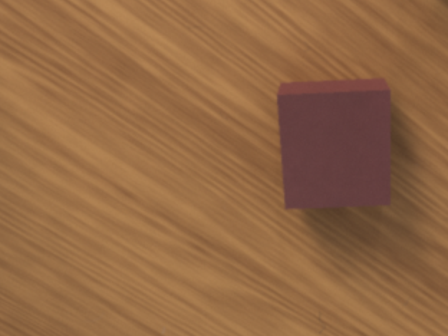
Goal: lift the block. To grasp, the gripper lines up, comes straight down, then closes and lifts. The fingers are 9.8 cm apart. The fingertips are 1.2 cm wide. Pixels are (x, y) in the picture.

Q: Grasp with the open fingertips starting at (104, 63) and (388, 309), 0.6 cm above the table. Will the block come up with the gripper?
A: No
